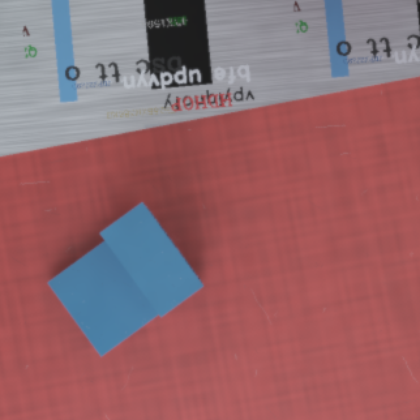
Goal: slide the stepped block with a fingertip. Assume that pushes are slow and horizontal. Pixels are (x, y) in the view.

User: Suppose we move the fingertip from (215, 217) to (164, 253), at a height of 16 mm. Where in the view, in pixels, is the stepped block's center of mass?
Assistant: (142, 268)

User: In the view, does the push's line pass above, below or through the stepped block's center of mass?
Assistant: Through it

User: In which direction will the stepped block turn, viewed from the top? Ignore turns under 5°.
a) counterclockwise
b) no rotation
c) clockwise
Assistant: b
